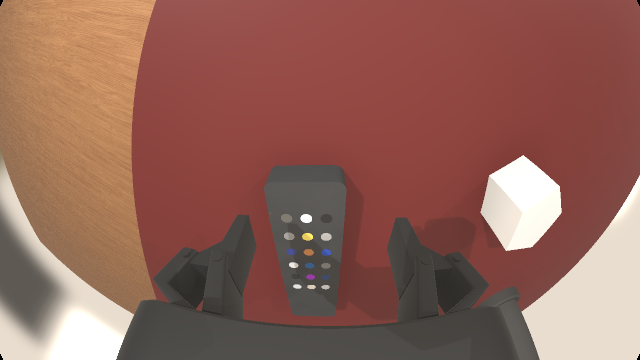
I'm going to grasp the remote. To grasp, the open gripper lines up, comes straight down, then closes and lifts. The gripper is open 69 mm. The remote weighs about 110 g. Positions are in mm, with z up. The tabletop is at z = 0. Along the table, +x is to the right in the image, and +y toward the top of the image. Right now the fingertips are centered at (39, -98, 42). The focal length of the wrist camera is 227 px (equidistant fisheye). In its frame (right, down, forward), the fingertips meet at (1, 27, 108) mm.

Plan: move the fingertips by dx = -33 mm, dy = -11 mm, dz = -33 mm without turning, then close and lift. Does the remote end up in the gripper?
No.

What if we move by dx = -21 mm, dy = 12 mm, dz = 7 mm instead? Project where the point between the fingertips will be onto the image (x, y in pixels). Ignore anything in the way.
(273, 226)

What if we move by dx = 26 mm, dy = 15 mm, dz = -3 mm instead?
(378, 207)

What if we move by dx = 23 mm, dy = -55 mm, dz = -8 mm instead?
(355, 280)

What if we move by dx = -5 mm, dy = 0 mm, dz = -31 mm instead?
(313, 196)
